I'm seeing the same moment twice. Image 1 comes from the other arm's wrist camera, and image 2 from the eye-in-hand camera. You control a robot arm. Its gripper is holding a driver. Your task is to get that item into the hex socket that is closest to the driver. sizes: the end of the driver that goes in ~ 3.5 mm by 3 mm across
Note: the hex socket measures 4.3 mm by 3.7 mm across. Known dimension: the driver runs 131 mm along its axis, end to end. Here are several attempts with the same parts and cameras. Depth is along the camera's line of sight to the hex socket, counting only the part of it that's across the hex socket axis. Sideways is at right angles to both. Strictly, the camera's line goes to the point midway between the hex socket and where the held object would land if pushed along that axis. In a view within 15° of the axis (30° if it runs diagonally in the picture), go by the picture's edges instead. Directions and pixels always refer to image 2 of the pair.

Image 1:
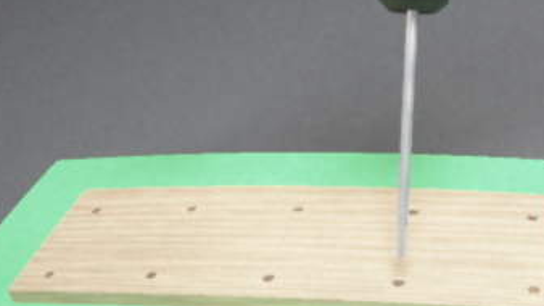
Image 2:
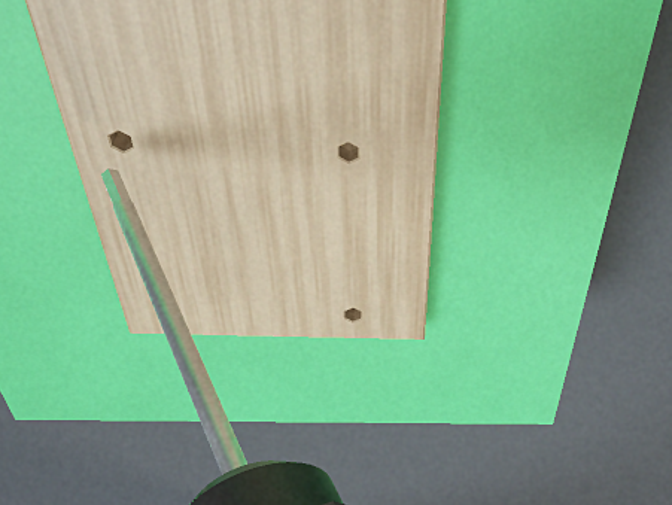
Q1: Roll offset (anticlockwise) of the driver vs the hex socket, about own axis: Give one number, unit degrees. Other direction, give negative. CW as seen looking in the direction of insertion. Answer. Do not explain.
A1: 3
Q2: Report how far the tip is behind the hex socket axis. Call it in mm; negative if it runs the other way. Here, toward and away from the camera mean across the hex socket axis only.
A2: 1.0
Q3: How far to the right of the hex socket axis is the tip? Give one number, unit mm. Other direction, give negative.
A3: 0.7
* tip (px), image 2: [110, 175]
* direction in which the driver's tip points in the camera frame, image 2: [-0.48, -0.69, 0.54]
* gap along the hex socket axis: 9.4 mm

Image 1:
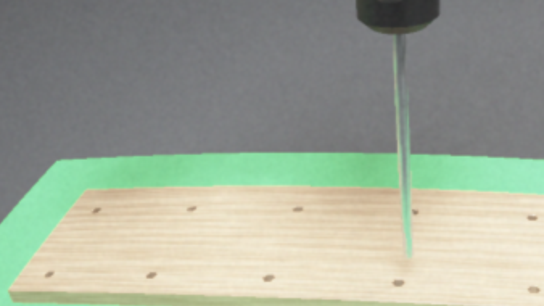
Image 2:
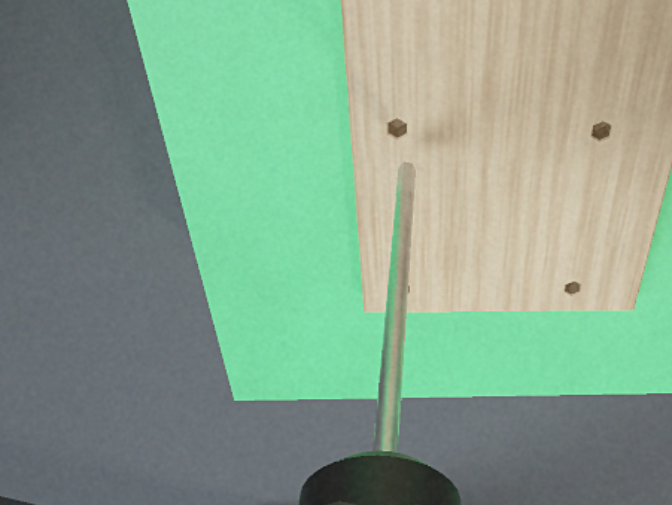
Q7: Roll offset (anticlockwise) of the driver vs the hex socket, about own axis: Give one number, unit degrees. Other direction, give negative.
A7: 20
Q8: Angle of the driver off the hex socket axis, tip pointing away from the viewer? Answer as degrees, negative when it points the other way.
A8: 0
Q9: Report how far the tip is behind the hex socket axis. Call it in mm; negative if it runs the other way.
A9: 3.3
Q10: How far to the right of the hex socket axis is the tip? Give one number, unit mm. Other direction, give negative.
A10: 1.9
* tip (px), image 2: [407, 168]
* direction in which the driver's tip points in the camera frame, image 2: [-0.02, -0.74, 0.68]
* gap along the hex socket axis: 9.1 mm

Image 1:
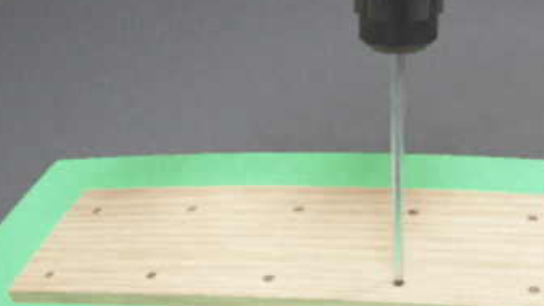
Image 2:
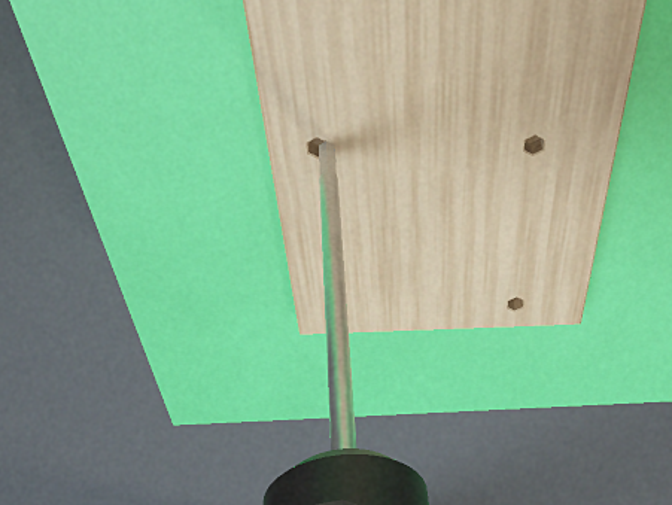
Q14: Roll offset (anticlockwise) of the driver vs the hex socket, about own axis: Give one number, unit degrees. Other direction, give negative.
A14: 0
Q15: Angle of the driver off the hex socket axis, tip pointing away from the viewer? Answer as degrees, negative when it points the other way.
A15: -1
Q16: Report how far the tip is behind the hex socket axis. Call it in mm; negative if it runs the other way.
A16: -0.3
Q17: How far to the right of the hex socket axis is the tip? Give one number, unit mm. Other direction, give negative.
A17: 1.6
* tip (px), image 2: [326, 148]
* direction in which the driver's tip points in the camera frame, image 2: [-0.16, -0.76, 0.63]
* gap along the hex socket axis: 0.2 mm

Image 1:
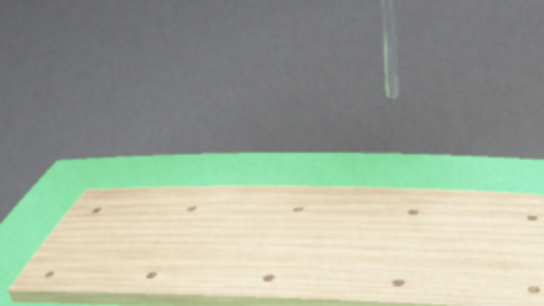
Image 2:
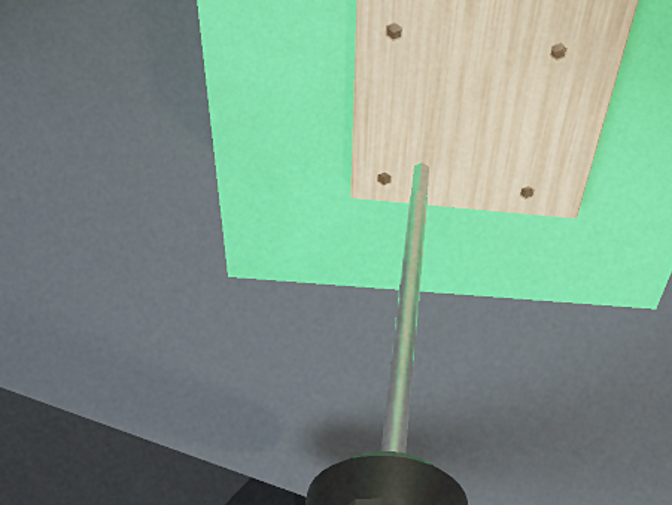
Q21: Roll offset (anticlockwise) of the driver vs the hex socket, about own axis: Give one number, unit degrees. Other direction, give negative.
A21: 4
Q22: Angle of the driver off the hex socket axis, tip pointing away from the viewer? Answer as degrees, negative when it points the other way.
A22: 0
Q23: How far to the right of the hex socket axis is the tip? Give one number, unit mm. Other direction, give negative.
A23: 6.6
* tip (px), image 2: [421, 169]
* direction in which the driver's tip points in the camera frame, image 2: [0.00, -0.74, 0.68]
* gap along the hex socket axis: 60.8 mm

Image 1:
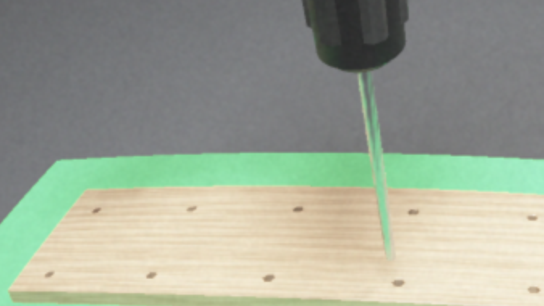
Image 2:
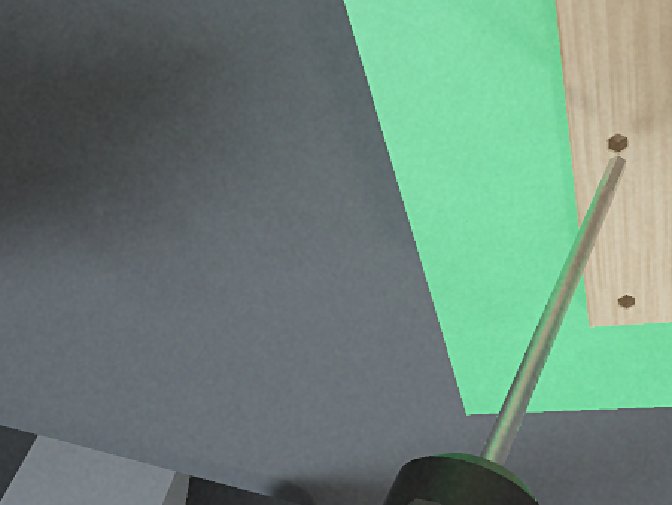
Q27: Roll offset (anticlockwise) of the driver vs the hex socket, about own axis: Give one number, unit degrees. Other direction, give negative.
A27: -4
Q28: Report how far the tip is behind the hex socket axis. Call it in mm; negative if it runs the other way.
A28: -2.0
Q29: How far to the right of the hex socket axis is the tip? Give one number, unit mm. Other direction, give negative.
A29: -0.1
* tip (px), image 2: [618, 162]
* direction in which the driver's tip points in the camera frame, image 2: [0.34, -0.73, 0.60]
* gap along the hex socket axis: 9.5 mm
